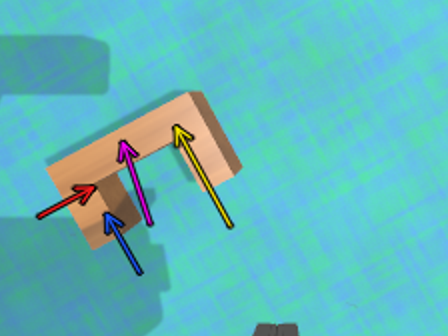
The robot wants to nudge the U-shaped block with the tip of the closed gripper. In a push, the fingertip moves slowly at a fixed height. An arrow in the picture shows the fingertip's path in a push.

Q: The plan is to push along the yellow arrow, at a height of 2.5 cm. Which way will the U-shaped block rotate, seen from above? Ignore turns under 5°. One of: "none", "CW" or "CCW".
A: CCW

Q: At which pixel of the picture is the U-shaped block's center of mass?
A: [144, 159]
